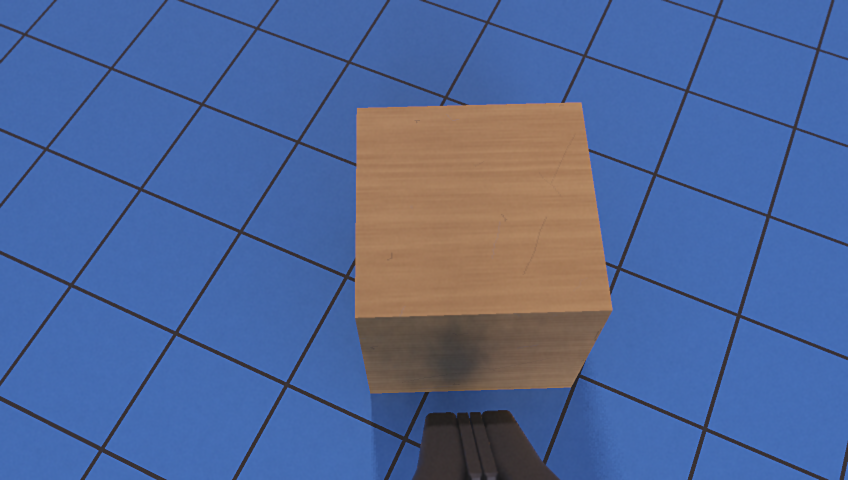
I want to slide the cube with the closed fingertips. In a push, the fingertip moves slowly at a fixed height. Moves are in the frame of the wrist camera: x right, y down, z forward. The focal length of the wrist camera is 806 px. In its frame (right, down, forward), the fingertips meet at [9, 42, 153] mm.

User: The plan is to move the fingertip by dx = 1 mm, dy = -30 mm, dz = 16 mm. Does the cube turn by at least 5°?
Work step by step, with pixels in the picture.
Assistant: The push goes from [470, 463] to [471, 298].
In the picture, it goes mostly up.
The center of mass is at [470, 255].
The push's line passes through the center of mass.
Pushing up, through the center of mass, slides it with almost no turn.
Answer: No

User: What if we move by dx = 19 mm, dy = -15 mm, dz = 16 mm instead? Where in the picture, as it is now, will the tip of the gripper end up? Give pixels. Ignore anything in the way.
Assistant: [558, 371]

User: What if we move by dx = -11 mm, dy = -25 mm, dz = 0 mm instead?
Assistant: [409, 333]

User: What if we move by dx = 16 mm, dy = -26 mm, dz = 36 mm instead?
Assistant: [528, 311]
